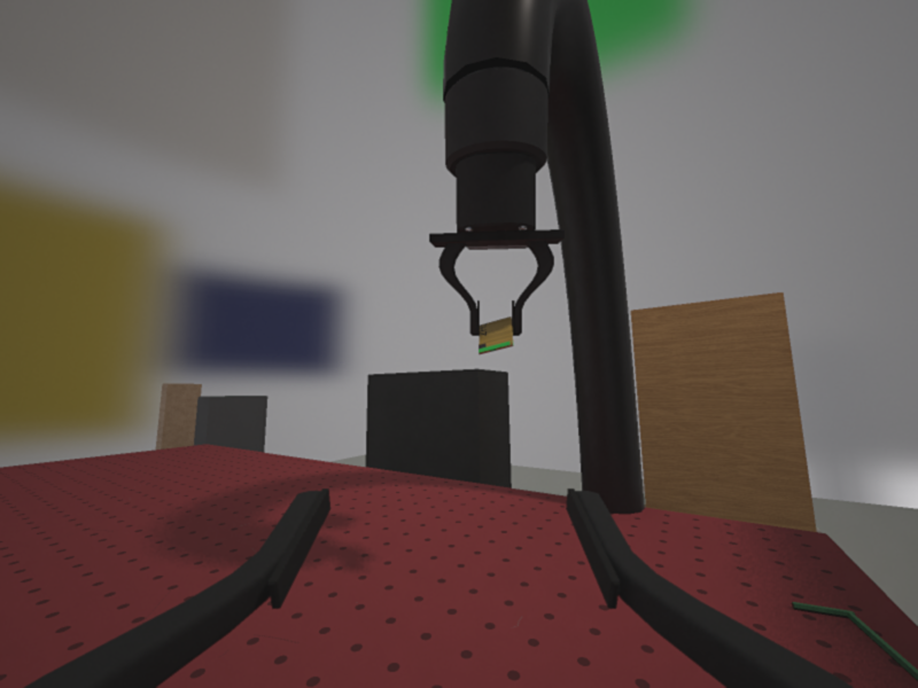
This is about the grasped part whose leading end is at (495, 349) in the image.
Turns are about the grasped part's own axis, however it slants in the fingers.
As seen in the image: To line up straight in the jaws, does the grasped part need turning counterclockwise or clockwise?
clockwise

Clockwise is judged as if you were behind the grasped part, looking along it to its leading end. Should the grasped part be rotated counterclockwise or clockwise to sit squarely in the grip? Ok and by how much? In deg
counterclockwise, 18 degrees
